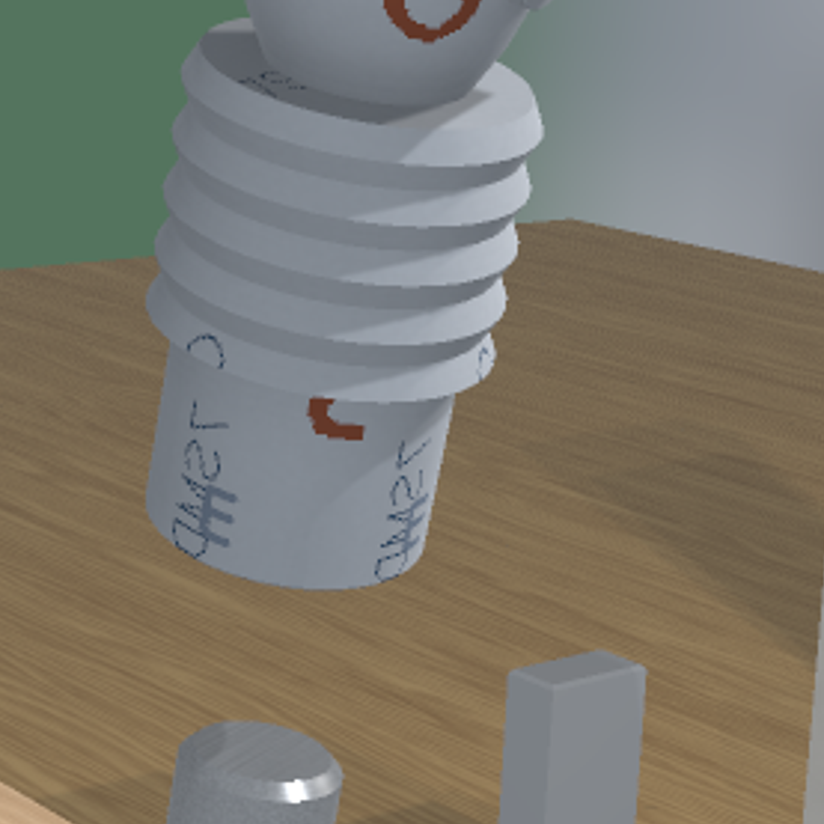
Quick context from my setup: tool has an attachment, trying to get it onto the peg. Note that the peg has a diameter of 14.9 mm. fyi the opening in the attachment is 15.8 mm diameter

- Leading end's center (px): (284, 521)
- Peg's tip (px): (262, 750)
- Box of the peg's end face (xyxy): [193, 720, 331, 781]
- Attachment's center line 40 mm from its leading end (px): (364, 87)
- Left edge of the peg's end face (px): (193, 738)
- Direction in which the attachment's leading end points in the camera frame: [-0.15, 0.91, 0.39]
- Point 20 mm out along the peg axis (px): (298, 540)
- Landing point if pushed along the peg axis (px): (247, 743)
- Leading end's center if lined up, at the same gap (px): (300, 527)
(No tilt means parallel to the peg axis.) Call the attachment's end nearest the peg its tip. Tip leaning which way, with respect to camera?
Away from the camera.
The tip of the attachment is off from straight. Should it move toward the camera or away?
toward
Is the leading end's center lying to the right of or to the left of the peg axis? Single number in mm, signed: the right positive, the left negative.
-1
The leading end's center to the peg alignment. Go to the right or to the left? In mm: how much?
Right, 1 mm
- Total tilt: 8°
